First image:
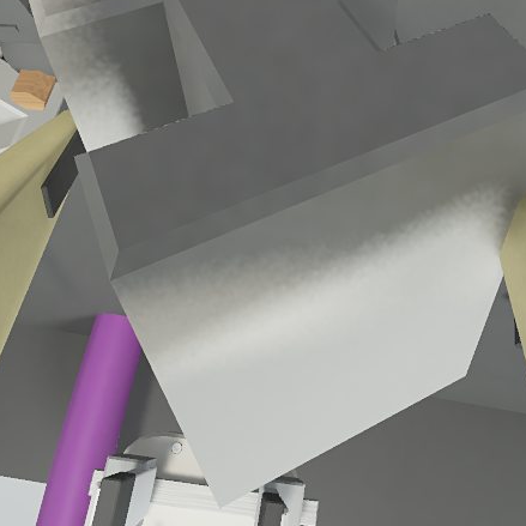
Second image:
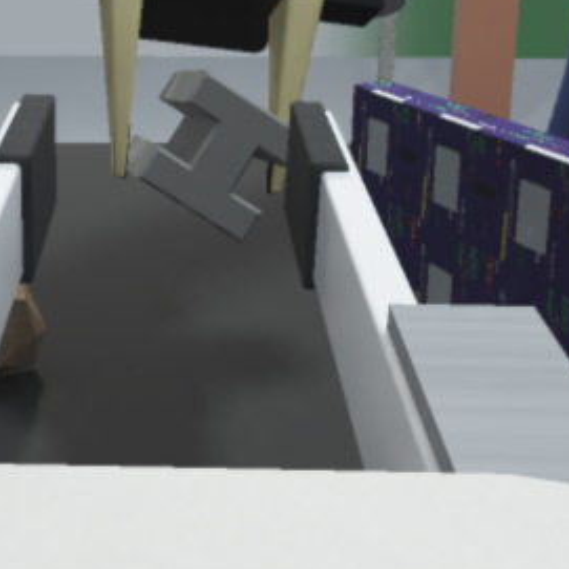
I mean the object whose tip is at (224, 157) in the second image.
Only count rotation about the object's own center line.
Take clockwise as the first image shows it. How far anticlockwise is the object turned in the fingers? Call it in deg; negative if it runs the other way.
+26
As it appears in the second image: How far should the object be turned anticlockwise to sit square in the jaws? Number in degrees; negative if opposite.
+26
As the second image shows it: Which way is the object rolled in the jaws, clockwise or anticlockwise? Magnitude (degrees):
26° clockwise
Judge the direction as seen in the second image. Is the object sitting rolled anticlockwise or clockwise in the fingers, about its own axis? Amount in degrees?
26° clockwise
